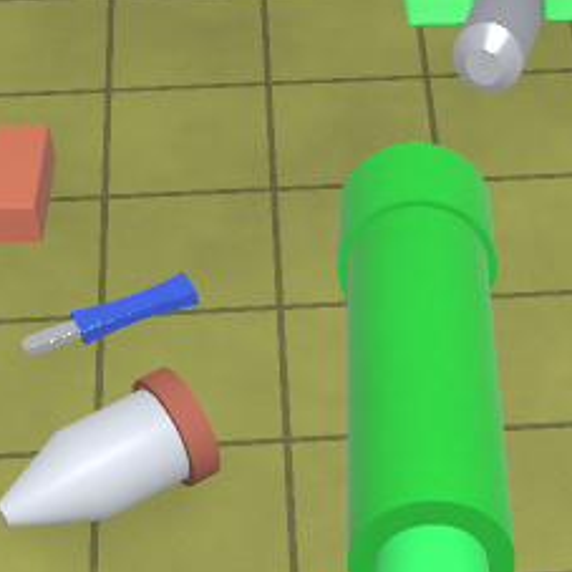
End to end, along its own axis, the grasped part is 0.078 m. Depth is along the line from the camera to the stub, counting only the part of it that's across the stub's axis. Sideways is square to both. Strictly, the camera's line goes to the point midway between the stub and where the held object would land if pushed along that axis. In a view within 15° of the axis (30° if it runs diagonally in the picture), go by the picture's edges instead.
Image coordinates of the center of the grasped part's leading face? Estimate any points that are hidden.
(414, 210)
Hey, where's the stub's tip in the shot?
(483, 67)
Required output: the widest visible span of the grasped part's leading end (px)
152
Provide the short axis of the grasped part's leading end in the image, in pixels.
134
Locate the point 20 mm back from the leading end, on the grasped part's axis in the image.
(421, 350)
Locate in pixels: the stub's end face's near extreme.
(490, 51)
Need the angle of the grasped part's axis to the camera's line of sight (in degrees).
33.0
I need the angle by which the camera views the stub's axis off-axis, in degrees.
31.5
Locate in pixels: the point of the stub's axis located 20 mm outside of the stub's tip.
(432, 184)
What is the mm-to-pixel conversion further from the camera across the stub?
9.6
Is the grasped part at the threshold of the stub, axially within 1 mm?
No
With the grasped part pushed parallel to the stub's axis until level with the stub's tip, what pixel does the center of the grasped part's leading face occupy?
(465, 96)
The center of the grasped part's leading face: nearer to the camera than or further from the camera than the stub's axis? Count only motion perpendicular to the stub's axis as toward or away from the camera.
Further
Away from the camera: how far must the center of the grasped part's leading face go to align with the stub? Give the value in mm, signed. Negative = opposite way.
-3.7
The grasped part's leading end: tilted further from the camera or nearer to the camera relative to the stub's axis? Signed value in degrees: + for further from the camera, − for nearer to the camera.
6.8
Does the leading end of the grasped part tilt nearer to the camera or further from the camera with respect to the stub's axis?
Further
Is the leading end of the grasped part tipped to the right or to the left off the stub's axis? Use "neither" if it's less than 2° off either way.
Left
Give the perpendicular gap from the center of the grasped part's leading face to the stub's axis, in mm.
3.7
